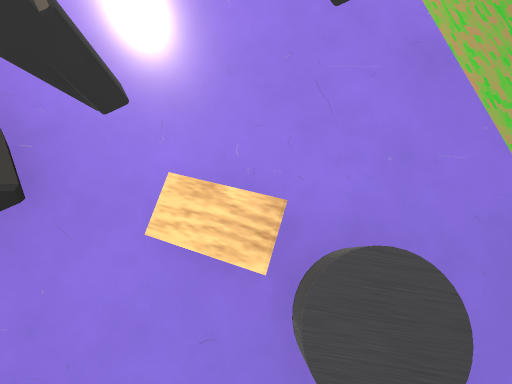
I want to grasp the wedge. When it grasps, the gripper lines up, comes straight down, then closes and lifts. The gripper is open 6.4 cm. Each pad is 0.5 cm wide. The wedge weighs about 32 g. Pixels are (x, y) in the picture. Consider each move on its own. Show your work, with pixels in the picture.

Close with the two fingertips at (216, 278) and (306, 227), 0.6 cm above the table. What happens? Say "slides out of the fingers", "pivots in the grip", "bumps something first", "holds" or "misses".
Way in: clear.
The fingers overlap it by 2.2 cm from their tips.
They meet a corner or a slope.
That's too steep for friction to hold.
Answer: slides out of the fingers

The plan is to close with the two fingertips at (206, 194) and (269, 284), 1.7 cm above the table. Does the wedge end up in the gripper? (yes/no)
Way in: clear.
The fingers overlap it by 1.0 cm from their tips.
They meet a corner or a slope.
That's too steep for friction to hold.
Answer: no
